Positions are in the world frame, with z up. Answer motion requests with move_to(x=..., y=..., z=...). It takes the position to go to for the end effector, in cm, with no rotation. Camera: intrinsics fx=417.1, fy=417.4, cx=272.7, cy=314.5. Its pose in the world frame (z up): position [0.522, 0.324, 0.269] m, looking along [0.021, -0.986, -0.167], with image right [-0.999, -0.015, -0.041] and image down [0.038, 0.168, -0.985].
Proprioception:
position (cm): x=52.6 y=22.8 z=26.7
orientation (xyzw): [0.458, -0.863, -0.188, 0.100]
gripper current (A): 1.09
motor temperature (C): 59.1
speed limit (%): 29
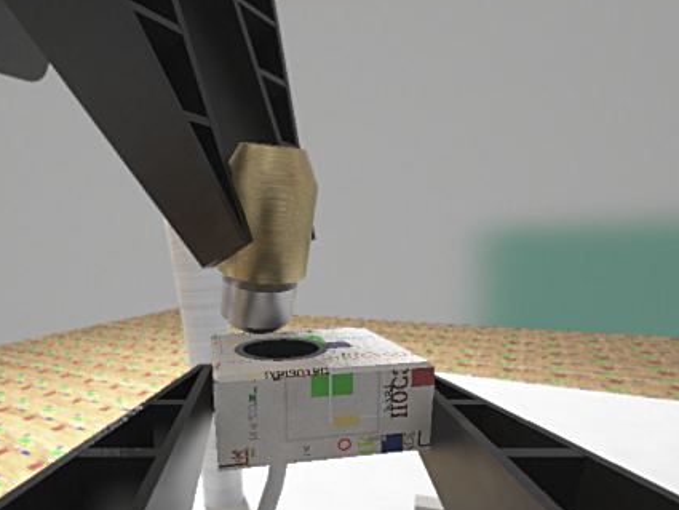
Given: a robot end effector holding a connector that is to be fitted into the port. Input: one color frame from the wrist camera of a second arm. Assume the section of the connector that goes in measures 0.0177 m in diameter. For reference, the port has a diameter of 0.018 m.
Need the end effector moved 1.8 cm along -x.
move_to(x=50.8, y=22.8, z=26.7)
